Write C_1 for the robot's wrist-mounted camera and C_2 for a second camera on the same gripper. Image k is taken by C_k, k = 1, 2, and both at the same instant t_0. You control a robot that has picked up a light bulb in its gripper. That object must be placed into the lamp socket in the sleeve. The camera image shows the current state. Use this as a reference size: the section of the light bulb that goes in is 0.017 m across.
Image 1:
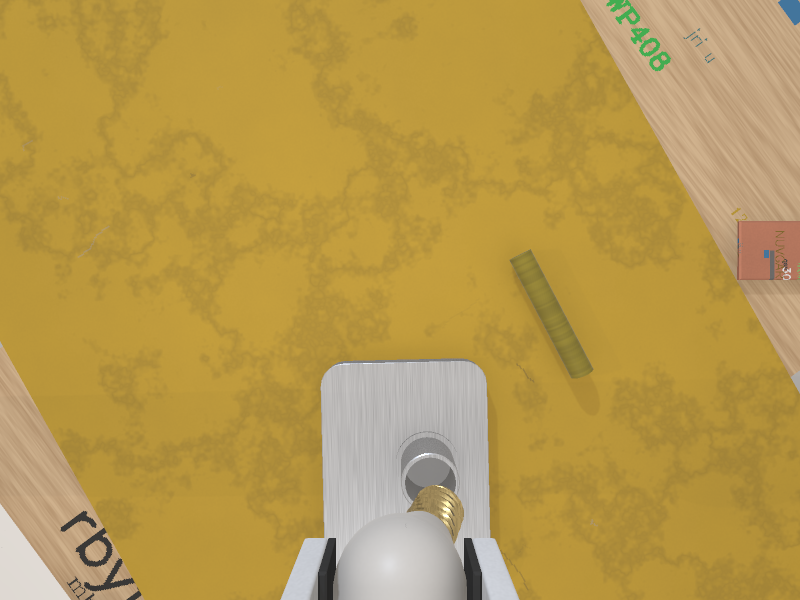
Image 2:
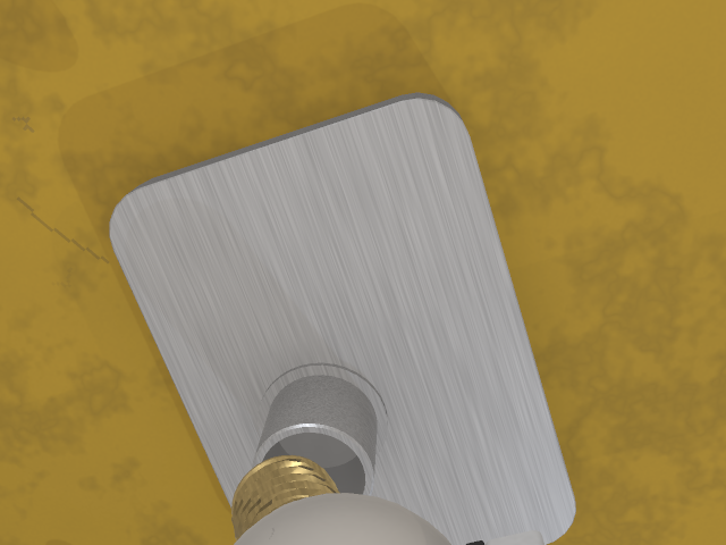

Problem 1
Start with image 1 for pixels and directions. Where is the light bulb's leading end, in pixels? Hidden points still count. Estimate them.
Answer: (439,508)

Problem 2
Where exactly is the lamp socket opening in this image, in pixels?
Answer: (430,483)

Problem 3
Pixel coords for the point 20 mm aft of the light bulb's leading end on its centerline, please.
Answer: (421,545)

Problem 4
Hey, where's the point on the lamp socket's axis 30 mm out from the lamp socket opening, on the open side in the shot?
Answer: (438,528)

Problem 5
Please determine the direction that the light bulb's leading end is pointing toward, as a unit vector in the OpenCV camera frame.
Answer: [0.35, -0.08, 0.93]

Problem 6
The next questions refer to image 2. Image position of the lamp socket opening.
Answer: (312,478)

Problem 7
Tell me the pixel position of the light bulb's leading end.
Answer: (283,503)

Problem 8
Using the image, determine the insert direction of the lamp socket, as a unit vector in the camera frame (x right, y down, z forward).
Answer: [0.05, -0.34, 0.94]

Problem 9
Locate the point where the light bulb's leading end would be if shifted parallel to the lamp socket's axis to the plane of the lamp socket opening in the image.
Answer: (292,464)

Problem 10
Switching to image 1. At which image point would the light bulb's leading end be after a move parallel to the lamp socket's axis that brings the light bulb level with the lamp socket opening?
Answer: (436,493)

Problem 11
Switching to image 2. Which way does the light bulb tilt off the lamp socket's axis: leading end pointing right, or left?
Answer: Left

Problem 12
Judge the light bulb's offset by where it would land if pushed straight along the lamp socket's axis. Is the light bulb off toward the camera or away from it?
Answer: toward

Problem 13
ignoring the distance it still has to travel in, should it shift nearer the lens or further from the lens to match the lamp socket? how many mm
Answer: further from the lens, 2.1 mm

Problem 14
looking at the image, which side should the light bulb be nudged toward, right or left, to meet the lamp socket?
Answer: right

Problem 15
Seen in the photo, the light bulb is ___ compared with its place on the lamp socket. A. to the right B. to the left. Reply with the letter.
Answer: B

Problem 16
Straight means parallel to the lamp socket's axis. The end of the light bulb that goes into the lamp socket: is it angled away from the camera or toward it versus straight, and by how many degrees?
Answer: Away from the camera, 14°

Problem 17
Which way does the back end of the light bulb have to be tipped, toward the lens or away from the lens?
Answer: Away from the lens
